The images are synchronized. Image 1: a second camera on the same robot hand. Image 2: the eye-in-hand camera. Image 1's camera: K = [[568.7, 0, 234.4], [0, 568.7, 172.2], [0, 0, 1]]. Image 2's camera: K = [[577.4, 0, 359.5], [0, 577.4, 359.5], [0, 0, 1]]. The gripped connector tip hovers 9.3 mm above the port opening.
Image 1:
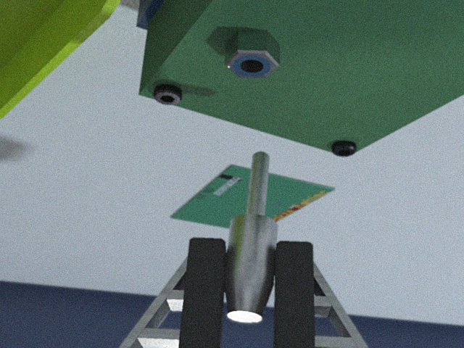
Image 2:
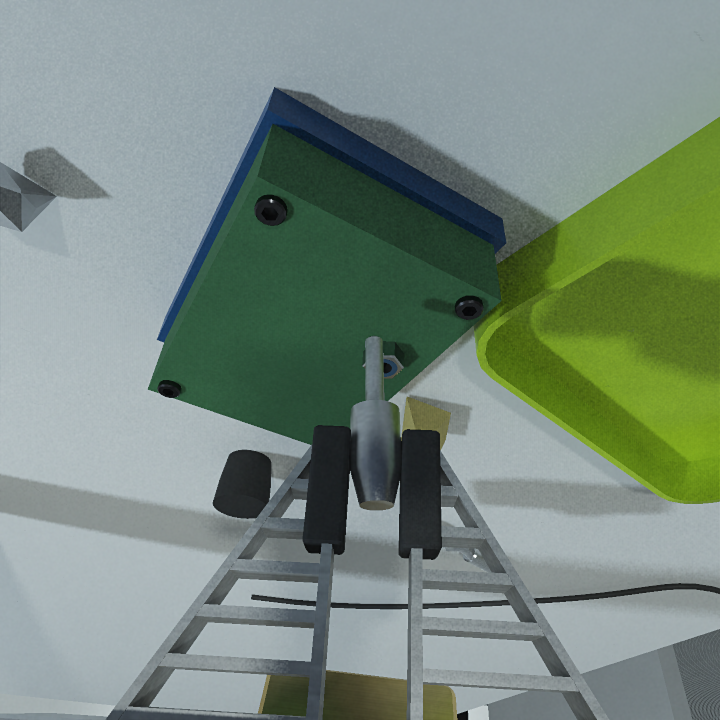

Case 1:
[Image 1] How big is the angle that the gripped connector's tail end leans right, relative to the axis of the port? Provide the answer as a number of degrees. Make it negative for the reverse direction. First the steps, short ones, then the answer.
Leading end at x=261, y=154
30 mm back along its center line: x=248, y=277
If it were straight, that would be at x=256, y=284
The difference has a component of 8.2 px left
At about 4.84 px/mm, that's 8.2 / 4.84 = 1.7 mm
Its tail end leans asin(1.7 / 30) = 3° that way, so its leading end points right
Answer: -3

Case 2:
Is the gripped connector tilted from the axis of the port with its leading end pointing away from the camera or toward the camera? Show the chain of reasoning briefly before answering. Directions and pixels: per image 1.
If it were straight, the gripped connector would be seen about 65° from end-on
It's seen about 57° from end-on
Its tail end leans 65 - 57 = 8° toward the camera, so its leading end points away from the camera
Answer: Away

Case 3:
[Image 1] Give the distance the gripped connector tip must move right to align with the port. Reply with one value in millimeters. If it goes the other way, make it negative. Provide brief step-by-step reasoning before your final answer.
Leading end at x=261, y=154, port at x=251, y=66
Gap along the axis ≈ 9.3 mm
Pushed straight in, it lands at x=262, y=118
Its miss has a component of 12.8 px right
Scale that way ≈ 4.57 px/mm
Offset = 12.8 / 4.57 = 2.8 mm
Answer: -2.8

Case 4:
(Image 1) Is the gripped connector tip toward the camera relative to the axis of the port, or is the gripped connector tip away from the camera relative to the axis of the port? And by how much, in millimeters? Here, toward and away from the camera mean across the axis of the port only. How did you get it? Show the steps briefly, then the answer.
Image 1: leading end at x=261, y=154, port at x=251, y=66
Image 2: leading end at x=374, y=339, port at x=383, y=368
Let g be the gap along the axis, d the offset away from image 1's camera, and s the offset to the right in image 1
s ≈ 2.8 mm
In image 1 it looks 19.9 mm out along the axis: 0.83 g + 0.55 d - 0.01 s = 19.9
In image 2 it looks -6.5 mm out along the axis: 0.78 g - 0.62 d - 0.01 s = -6.5
Solving: g = 9.3 mm, d = 22.2 mm
Answer: Away, 22.2 mm
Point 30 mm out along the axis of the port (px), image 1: x=245, y=206
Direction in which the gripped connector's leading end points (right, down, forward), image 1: [0.11, -0.85, 0.51]
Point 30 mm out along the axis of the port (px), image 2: x=379, y=468
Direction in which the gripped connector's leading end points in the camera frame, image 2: [0.00, -0.86, 0.52]
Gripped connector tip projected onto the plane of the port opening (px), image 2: x=375, y=309

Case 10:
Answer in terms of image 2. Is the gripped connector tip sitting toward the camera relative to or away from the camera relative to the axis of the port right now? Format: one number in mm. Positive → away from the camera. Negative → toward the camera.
-22.1
